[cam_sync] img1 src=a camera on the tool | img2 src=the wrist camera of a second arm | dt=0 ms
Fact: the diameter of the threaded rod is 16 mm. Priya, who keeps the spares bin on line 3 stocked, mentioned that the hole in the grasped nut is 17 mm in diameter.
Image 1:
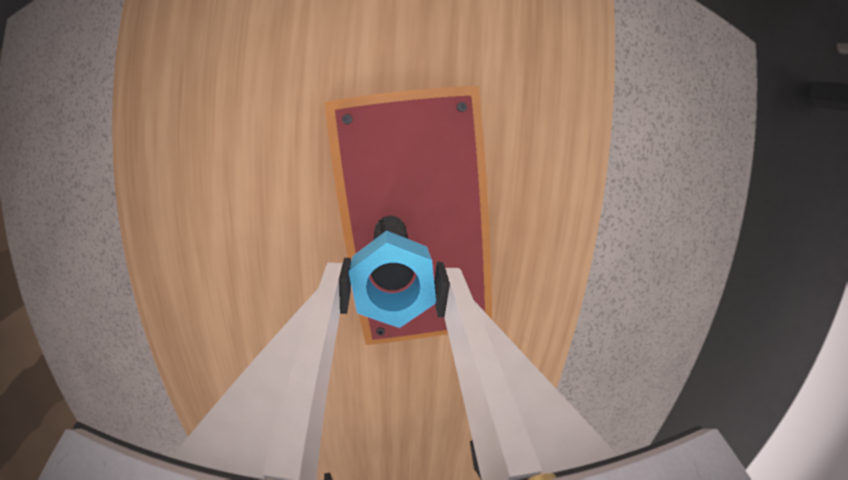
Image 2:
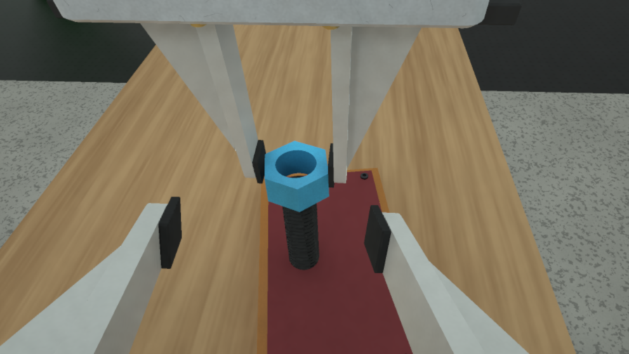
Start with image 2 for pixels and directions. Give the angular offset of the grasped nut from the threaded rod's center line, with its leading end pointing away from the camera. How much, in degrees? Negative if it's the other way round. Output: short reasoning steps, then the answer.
Leading end at [297, 186]
10 mm back along its center line: [296, 169]
If it were straight, that would be at [296, 169]
The difference has a component of 0.0 px away from the camera
At about 1.64 px/mm, that's 0.0 / 1.64 = 0.0 mm
Its tail end leans asin(0.0 / 10) = 0° that way
=> 0
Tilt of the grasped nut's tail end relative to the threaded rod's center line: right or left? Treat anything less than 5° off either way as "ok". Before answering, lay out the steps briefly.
Leading end at [297, 186]
10 mm back along its center line: [296, 169]
If it were straight, that would be at [296, 169]
The difference has a component of 0.0 px right
At about 2.4 px/mm, that's 0.0 / 2.4 = 0.0 mm
Its tail end leans asin(0.0 / 10) = 0° that way
=> ok
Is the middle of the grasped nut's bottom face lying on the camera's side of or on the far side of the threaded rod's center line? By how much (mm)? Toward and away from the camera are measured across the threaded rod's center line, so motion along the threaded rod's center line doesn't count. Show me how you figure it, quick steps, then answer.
Image 2: leading end at [297, 186], threaded rod at [297, 187]
Image 1: leading end at [392, 271], threaded rod at [392, 271]
Let g be the gap along the axis, d the offset away from image 2's camera, and s the offset to the right in image 2
s ≈ 0.0 mm
In image 2 it looks 0.2 mm out along the axis: 0.7 g + 0.71 d = 0.2
In image 1 it looks -0.1 mm out along the axis: 0.38 g - 0.92 d - 0.1 s = -0.1
Solving: g = 0.1 mm, d = 0.2 mm
=> Far side, 0.2 mm
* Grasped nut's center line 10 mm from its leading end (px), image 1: [393, 283]
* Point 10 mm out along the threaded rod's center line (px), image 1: [393, 283]
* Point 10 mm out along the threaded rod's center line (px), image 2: [296, 170]
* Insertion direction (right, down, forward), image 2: [0.03, 0.72, 0.70]
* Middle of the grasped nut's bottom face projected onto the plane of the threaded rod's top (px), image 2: [298, 187]
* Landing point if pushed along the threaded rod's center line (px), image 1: [392, 270]
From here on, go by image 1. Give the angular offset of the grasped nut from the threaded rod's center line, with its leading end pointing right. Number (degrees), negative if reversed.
0
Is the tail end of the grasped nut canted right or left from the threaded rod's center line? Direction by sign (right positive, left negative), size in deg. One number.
0
